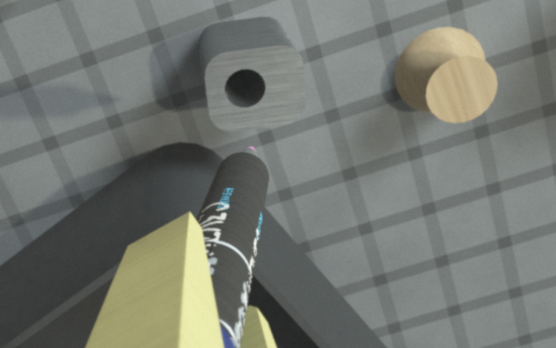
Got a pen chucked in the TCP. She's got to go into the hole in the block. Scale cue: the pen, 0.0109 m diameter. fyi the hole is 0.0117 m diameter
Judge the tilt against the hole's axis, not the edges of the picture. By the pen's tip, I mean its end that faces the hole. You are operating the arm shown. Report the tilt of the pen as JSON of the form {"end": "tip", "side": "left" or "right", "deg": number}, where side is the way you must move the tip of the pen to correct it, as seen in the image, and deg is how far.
{"end": "tip", "side": "left", "deg": 8}

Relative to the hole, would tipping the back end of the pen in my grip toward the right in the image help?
Yes

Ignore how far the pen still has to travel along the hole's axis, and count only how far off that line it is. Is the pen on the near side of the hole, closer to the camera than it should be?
No

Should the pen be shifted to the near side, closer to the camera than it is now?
Yes

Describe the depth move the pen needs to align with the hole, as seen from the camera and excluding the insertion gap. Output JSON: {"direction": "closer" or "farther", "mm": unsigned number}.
{"direction": "closer", "mm": 1}

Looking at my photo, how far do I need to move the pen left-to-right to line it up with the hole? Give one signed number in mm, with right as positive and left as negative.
+3 mm

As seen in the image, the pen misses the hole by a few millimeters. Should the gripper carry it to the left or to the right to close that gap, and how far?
To the right, 3 mm

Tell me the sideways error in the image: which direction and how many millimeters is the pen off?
Left, 3 mm

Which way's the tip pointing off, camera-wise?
Away from the camera.
